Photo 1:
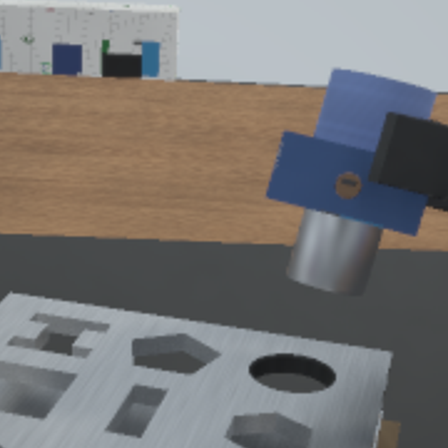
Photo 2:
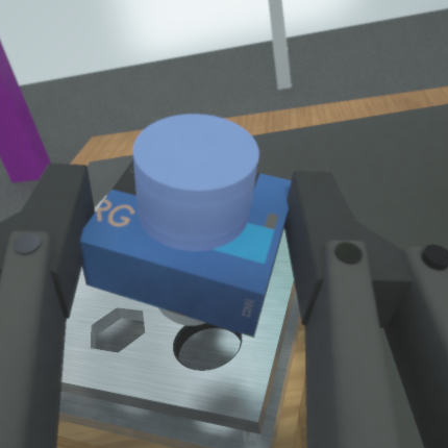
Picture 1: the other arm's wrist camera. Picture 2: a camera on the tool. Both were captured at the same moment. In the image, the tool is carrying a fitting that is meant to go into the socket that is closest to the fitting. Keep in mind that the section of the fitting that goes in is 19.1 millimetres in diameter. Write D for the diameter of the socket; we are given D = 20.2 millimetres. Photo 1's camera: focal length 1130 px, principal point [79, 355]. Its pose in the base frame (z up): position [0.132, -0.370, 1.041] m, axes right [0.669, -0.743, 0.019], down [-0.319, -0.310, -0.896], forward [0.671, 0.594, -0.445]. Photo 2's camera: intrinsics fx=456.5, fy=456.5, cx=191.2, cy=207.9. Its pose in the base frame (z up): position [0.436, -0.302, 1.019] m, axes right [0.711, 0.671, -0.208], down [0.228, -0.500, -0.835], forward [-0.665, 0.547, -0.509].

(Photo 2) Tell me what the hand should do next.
Tilt the fitting's top 11° left and 15° away from the camera, pivoting on its bottom. Shift the fitting 1.1 mm right and 5.1 mm away from the camera. Then slide it straight in.
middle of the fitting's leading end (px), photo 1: [324, 285]
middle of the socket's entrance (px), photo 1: [292, 372]
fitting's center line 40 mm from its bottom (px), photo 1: [372, 120]
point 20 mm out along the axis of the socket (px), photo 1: [300, 299]
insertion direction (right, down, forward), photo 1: [-0.02, 0.90, 0.44]
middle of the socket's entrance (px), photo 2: [207, 341]
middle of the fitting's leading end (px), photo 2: [190, 295]
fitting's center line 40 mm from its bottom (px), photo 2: [194, 183]
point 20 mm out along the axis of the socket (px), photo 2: [193, 292]
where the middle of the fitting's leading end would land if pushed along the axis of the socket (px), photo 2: [207, 354]
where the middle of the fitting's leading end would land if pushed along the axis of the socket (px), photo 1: [313, 373]
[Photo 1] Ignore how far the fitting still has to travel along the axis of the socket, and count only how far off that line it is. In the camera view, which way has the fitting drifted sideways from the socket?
To the right
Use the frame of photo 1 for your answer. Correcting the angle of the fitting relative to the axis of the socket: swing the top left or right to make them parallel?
left
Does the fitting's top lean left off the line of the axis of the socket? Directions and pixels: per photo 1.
no
